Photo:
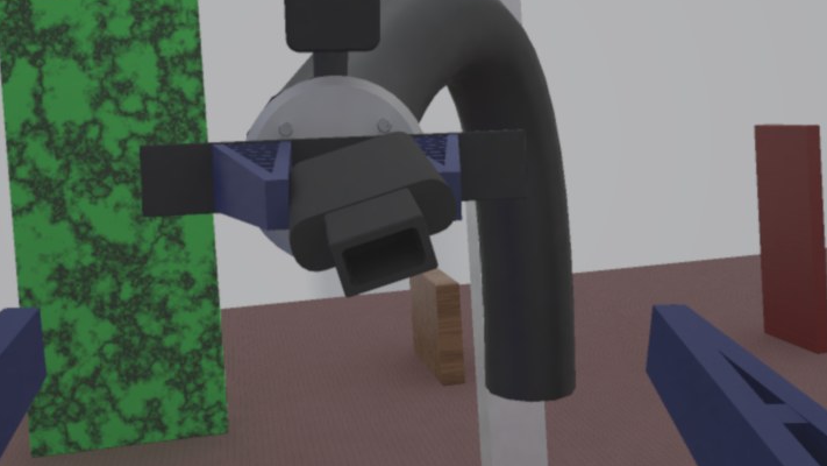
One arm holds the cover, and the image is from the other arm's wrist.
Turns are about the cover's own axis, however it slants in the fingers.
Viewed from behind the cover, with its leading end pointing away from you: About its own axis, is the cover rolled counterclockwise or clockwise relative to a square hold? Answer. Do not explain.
Clockwise
